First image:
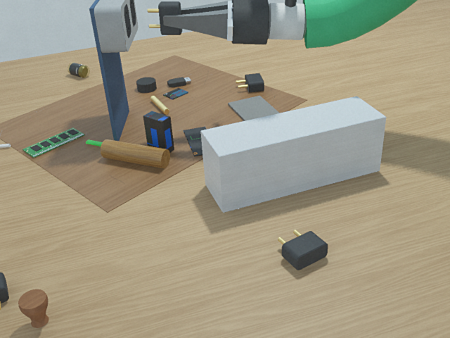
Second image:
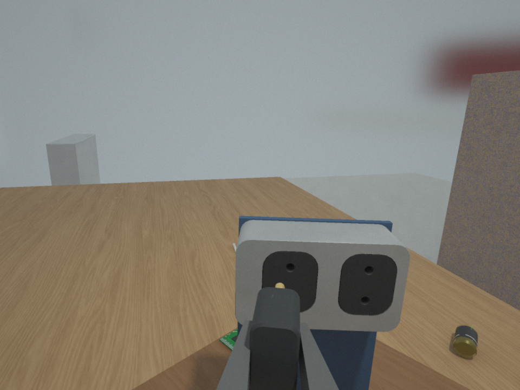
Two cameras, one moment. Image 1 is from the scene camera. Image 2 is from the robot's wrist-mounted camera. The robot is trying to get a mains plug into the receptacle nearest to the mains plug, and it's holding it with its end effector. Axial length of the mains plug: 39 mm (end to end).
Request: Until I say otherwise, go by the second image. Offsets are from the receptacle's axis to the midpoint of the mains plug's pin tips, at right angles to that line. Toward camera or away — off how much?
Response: 5.3 mm toward the camera.
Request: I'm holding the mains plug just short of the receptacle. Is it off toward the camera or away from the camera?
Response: It's off toward the camera.
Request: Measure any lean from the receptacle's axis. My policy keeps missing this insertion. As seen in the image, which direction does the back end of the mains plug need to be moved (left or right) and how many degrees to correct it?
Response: Right, 5 degrees
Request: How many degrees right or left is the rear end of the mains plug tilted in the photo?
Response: 5° left.
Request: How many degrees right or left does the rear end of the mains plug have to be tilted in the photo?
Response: 5° right.
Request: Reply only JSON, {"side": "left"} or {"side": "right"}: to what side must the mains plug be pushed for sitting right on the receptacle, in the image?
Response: {"side": "right"}
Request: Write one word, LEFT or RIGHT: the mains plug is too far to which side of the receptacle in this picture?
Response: LEFT
